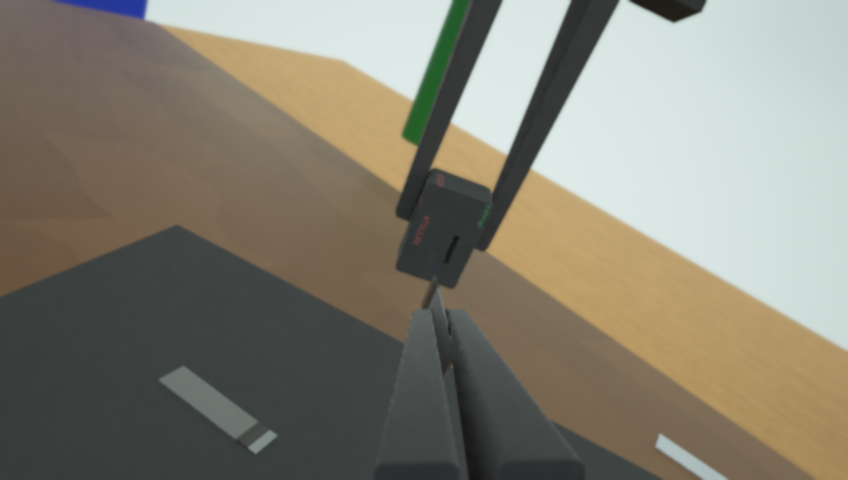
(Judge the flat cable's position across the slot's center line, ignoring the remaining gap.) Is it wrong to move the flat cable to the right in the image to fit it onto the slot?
No
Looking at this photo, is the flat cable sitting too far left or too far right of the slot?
It's sitting too far left.
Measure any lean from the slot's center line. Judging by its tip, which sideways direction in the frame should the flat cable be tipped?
Right
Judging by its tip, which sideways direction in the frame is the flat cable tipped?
Left
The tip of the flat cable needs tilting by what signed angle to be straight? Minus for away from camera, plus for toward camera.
+7°
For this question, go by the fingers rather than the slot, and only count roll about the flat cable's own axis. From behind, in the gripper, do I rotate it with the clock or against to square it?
against
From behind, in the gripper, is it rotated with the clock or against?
with
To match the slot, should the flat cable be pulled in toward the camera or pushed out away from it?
Pulled in
